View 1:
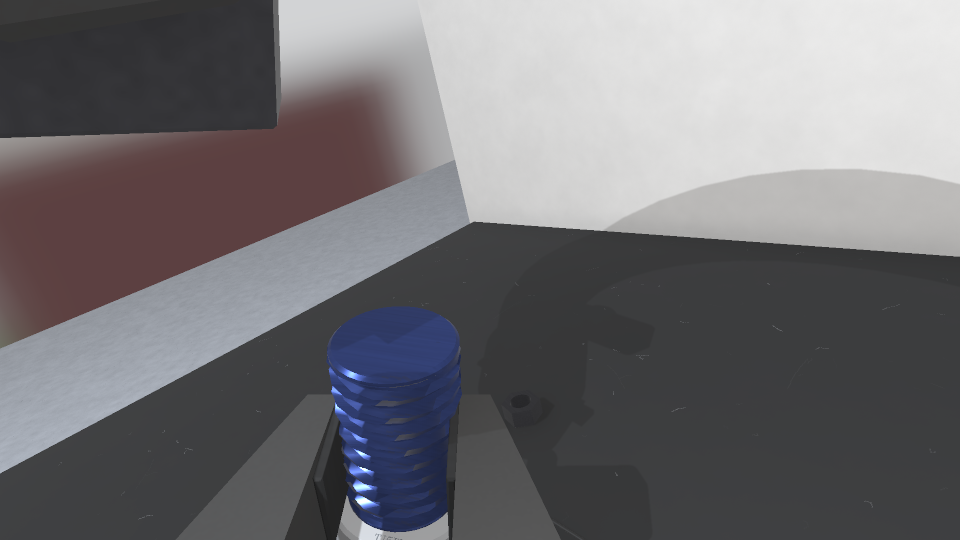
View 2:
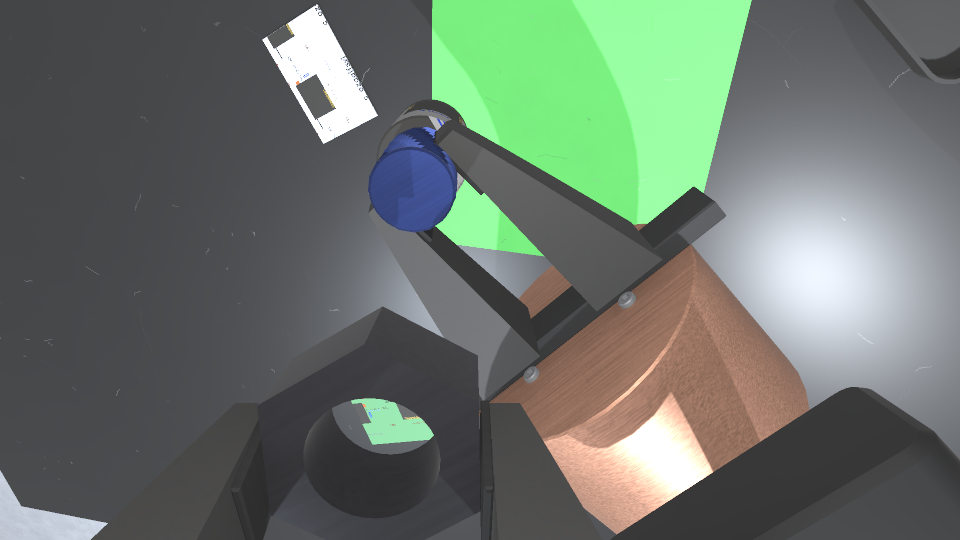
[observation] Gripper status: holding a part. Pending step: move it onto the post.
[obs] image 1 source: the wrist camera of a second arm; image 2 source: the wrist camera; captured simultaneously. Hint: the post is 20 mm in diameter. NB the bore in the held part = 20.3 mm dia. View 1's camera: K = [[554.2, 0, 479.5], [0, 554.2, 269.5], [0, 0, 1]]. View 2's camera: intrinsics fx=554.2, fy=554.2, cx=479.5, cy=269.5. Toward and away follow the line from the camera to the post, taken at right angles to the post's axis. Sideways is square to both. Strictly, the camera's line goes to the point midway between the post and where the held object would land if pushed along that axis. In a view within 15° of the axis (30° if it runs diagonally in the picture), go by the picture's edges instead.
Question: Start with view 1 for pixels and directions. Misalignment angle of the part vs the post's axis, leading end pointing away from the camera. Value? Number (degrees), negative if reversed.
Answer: -4
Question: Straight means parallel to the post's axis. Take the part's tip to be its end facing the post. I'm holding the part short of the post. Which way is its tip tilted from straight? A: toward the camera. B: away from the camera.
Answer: A
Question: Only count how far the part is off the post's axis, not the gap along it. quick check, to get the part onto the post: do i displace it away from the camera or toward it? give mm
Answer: away from the camera, 10.4 mm
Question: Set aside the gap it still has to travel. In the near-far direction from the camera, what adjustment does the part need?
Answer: Move it farther from the camera.
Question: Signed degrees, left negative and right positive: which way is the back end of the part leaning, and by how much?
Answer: +7°
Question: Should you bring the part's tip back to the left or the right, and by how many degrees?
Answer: The right, 7°
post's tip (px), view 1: [394, 338]
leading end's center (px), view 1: [74, 100]
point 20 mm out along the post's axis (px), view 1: [384, 210]
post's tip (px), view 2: [411, 191]
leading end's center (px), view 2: [388, 404]
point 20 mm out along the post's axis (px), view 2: [401, 218]
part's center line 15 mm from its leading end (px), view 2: [374, 452]
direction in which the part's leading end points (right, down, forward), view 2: [-0.02, -0.26, 0.97]
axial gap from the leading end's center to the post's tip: 37.4 mm
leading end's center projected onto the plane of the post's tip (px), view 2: [409, 309]
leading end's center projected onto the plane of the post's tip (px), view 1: [182, 436]
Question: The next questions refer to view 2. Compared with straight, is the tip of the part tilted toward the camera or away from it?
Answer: The tip is tilted 7° away from the camera.
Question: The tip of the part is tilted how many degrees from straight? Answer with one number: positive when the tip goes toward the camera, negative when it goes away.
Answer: -7°
